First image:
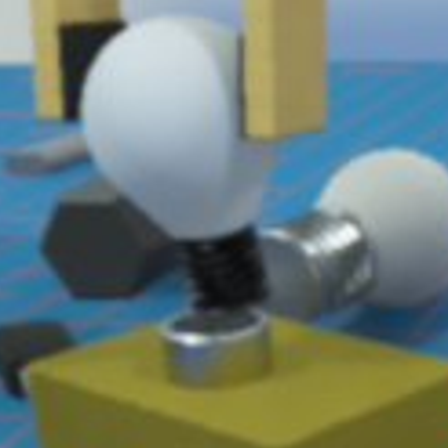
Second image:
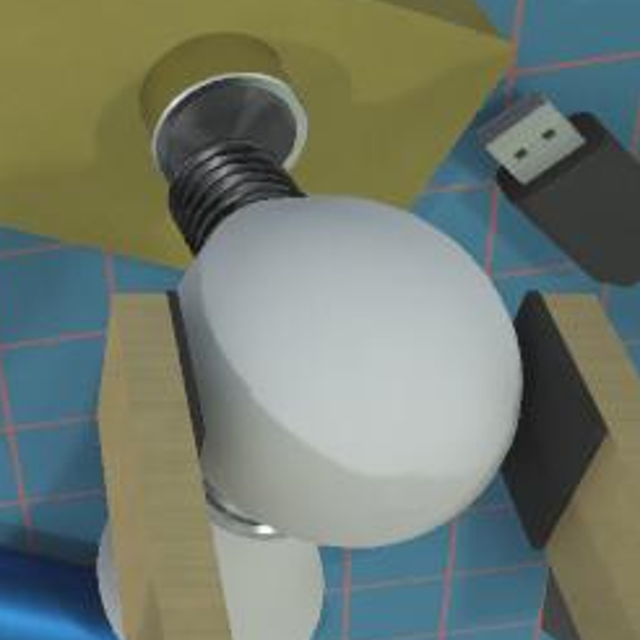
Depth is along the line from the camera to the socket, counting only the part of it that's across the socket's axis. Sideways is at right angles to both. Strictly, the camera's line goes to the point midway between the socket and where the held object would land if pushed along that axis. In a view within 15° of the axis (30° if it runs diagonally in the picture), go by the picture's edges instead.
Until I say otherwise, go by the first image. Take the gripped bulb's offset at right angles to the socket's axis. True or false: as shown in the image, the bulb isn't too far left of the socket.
True

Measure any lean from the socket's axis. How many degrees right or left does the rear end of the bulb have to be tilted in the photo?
7° right.

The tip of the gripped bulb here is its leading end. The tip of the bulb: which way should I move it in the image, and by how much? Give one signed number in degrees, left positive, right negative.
7°

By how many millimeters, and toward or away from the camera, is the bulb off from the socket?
4.9 mm away from the camera.

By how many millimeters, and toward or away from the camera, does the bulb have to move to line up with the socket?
4.9 mm toward the camera.

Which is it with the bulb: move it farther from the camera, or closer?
Move it closer to the camera, 4.9 mm.

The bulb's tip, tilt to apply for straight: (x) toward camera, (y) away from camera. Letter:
x
